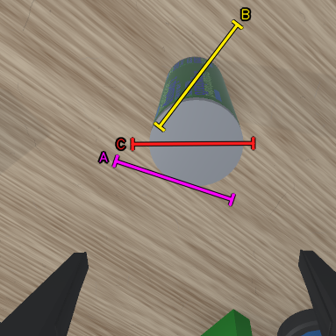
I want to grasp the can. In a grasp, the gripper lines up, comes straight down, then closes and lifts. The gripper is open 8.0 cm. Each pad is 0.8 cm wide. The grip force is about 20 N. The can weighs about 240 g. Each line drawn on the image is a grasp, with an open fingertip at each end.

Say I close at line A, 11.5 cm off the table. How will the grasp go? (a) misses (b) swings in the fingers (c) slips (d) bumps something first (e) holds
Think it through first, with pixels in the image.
Open fingertips: (115, 161) and (231, 199)
Way in: clear.
Between the pads: nothing. They close 0.6 cm to the side of it.
Answer: a
